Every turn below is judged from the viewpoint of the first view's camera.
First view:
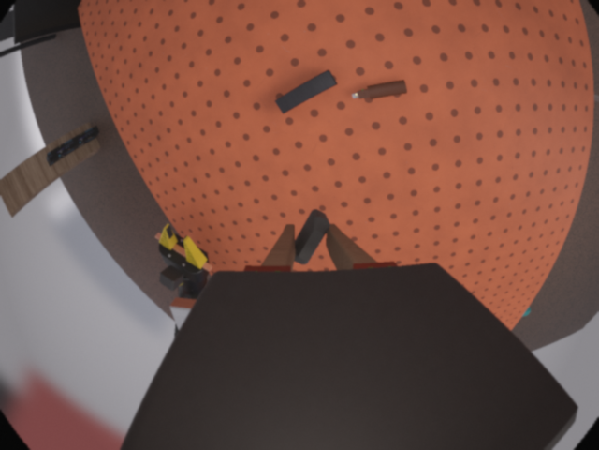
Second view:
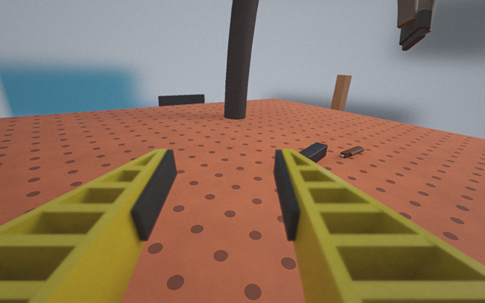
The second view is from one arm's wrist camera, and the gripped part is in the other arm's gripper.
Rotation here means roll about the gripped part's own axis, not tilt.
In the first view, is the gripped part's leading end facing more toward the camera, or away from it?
Away

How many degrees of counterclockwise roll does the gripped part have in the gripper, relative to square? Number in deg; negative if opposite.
-28.1

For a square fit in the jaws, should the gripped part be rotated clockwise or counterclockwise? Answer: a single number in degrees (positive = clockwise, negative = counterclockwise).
-28.1
